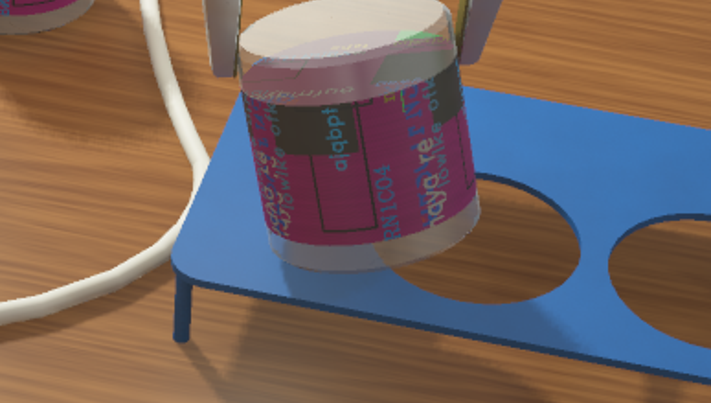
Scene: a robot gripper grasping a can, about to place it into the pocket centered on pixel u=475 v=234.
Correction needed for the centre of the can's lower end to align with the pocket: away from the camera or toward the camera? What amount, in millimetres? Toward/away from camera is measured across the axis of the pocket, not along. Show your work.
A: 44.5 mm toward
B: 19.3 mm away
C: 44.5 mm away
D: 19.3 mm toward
Leading end at (375, 231), pocket at (475, 234)
Gap along the axis ≈ 11.2 mm
Pushed straight in, it lands at (372, 261)
Its miss has a component of 40.3 px toward the camera
Scale that way ≈ 2.09 px/mm
Offset = 40.3 / 2.09 = 19.3 mm
So: B
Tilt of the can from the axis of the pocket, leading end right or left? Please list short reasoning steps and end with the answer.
Leading end at (375, 231)
50 mm back along its center line: (348, 68)
If it were straight, that would be at (392, 88)
The difference has a component of 47.5 px left
At about 3.59 px/mm, that's 47.5 / 3.59 = 13.2 mm
Its top leans asin(13.2 / 50) = 15° that way, so its leading end points right
So: Right
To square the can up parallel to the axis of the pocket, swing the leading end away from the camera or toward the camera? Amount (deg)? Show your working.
If it were straight, the can would be seen about 52° from end-on
It's seen about 67° from end-on
Its top leans 67 - 52 = 15° away from the camera, so its leading end points toward the camera
So: Away, 15 degrees
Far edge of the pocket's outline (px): (481, 172)
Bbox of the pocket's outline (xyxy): [369, 171, 581, 303]
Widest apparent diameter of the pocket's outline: 213 px
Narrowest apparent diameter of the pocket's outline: 130 px
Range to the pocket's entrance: 61.5 cm
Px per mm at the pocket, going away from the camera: 2.0
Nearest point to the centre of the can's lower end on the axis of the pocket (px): (479, 205)
